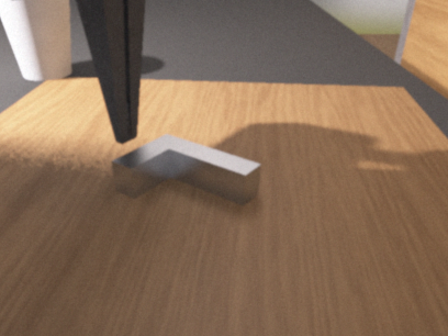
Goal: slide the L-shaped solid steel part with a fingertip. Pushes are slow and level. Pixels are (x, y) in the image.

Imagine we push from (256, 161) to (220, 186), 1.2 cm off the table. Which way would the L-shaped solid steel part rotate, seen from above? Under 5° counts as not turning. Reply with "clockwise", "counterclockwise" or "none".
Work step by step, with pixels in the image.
In the image, it goes mostly left.
The center of mass is at (183, 168).
The push's line passes below the center of mass.
Pushing left, below the center of mass, turns it clockwise.
Answer: clockwise
